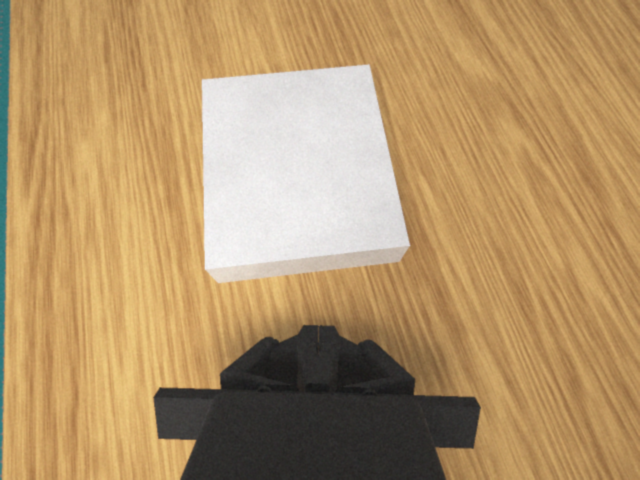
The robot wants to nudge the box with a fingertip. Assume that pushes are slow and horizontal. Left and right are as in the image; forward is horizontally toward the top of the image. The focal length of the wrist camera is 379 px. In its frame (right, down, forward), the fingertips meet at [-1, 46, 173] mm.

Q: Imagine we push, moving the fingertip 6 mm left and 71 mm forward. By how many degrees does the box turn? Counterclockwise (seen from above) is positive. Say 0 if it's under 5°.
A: 0
